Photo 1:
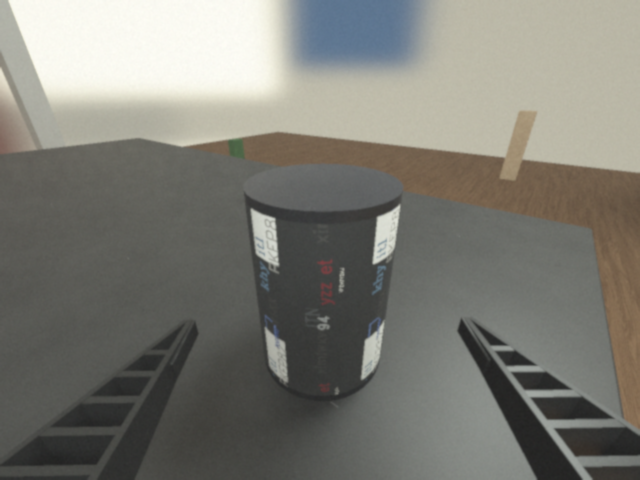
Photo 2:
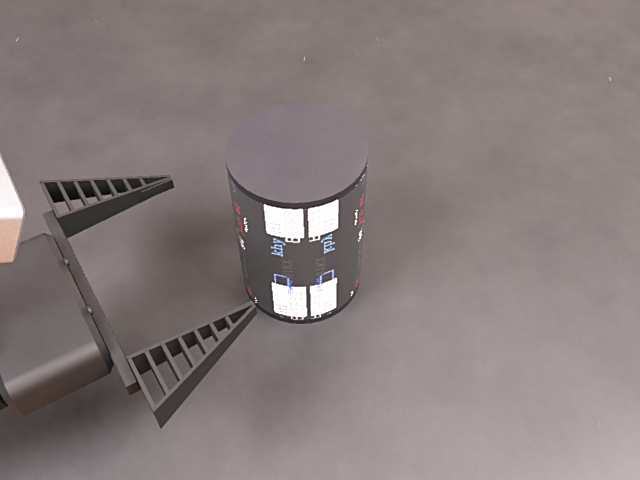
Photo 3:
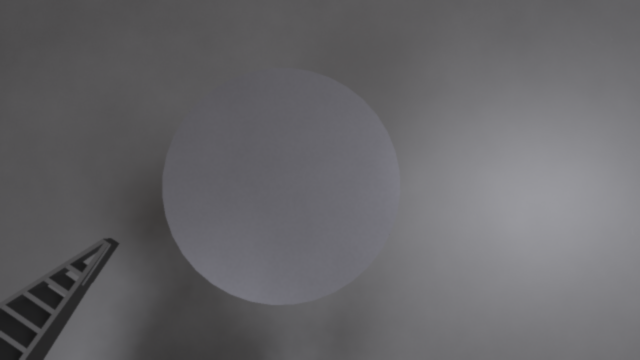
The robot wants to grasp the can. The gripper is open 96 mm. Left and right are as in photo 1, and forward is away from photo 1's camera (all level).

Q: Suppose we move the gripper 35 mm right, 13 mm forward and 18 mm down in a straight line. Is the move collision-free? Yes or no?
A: Yes
